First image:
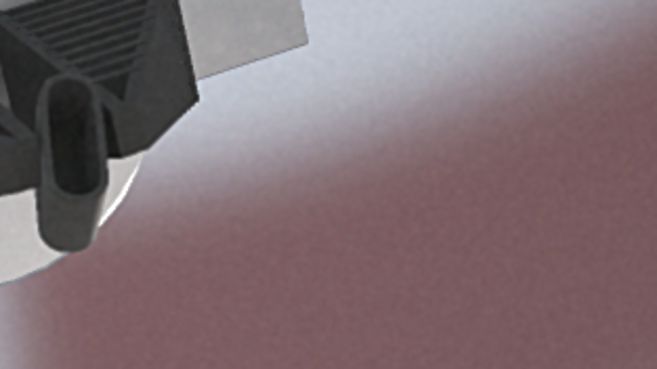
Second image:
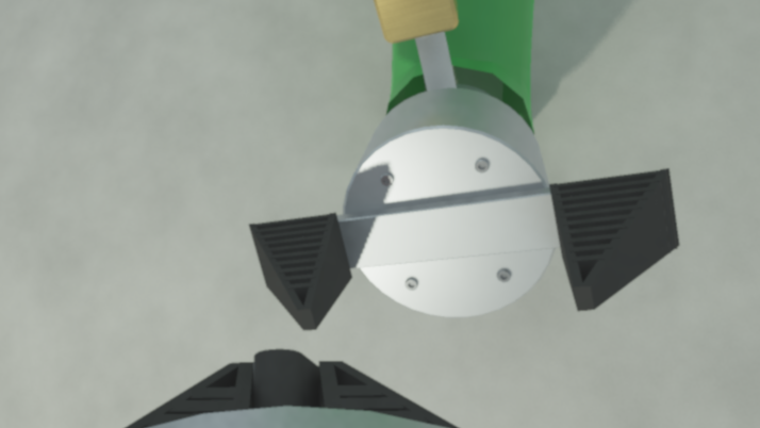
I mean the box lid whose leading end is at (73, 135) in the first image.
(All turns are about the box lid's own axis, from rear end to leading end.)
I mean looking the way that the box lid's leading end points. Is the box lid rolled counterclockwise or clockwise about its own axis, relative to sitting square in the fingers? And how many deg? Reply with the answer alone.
19.1 degrees counterclockwise
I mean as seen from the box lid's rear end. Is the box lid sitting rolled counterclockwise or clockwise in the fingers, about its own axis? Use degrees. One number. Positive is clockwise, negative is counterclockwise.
-19.1
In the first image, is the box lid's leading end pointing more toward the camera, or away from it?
toward
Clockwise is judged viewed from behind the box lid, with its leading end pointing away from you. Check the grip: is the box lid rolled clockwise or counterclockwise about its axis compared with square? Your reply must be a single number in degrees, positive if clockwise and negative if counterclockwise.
-19.1
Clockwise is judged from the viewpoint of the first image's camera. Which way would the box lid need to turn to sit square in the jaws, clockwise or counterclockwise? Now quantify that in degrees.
19.1 degrees counterclockwise
